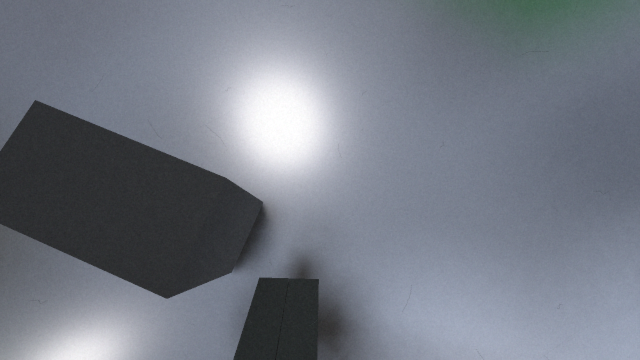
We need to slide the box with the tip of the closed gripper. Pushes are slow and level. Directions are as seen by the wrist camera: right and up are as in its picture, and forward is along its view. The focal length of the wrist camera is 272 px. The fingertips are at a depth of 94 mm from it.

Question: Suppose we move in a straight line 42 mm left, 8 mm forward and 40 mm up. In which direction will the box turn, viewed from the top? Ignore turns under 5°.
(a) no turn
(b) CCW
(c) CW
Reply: b
